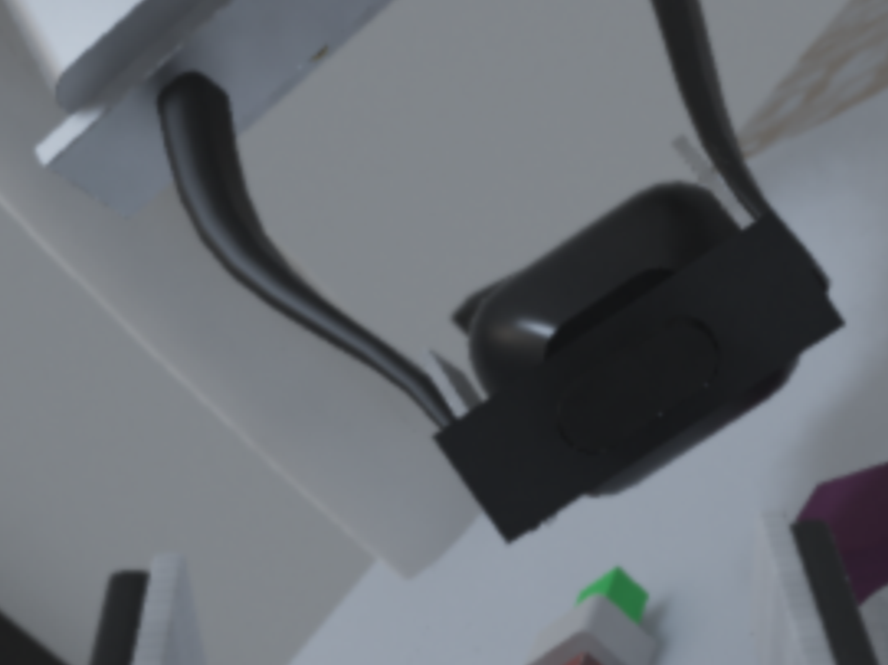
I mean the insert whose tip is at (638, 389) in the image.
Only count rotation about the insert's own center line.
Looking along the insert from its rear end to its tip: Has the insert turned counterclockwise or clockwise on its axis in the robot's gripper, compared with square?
counterclockwise
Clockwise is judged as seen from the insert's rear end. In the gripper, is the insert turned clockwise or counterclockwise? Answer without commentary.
counterclockwise
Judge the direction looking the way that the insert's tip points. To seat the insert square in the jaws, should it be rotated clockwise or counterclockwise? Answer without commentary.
clockwise
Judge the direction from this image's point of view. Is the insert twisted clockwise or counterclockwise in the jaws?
clockwise
